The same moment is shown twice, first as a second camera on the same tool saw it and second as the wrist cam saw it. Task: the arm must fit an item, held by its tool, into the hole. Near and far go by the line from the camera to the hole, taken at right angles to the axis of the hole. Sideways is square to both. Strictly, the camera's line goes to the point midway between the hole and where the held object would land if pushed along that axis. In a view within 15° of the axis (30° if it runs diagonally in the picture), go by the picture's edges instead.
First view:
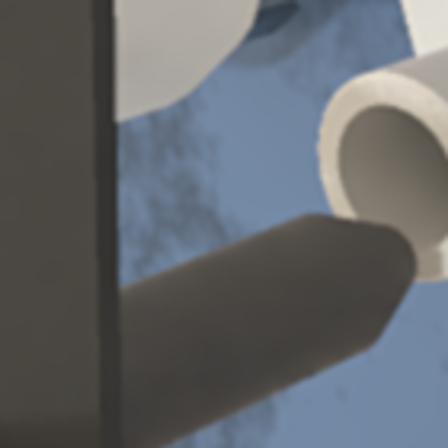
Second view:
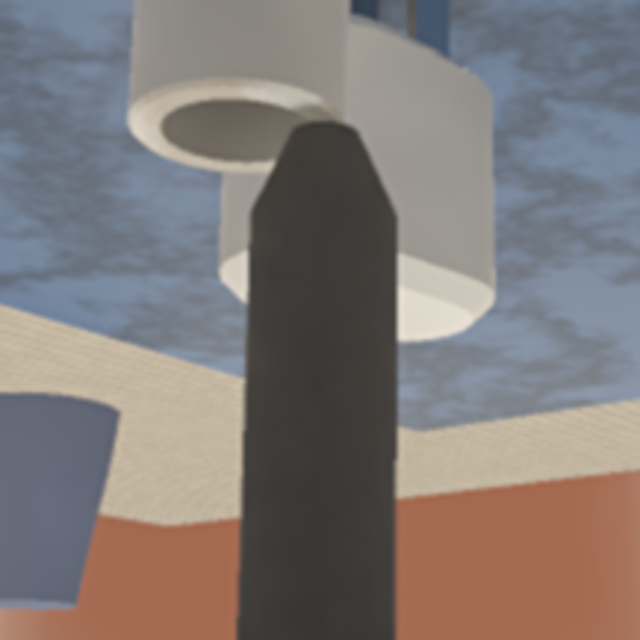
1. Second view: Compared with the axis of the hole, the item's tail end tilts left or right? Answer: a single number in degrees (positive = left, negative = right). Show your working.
Tip at [325, 135]
30 mm back along its center line: [318, 550]
If it were straight, that would be at [318, 550]
The difference has a component of 0.0 px right
At about 14.99 px/mm, that's 0.0 / 14.99 = 0.0 mm
Its tail end leans asin(0.0 / 30) = 0° that way
Answer: 0
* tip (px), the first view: [390, 257]
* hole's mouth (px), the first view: [395, 179]
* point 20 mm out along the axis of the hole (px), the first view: [191, 261]
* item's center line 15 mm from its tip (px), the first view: [243, 321]
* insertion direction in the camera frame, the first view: [0.82, -0.22, 0.53]
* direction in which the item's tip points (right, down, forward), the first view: [0.82, -0.22, 0.53]
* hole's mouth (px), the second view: [238, 132]
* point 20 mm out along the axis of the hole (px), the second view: [229, 401]
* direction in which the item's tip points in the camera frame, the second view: [0.00, -0.96, 0.26]
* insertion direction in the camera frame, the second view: [0.00, -0.96, 0.26]
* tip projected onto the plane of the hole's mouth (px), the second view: [325, 133]
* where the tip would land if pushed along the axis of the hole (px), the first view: [392, 256]
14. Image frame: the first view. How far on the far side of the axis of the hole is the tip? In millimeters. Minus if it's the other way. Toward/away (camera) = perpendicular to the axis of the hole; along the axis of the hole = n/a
3.8
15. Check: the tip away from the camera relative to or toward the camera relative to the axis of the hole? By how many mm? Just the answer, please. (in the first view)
away, 3.8 mm
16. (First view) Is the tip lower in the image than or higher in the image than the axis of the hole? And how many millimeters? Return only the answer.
lower, 5.0 mm
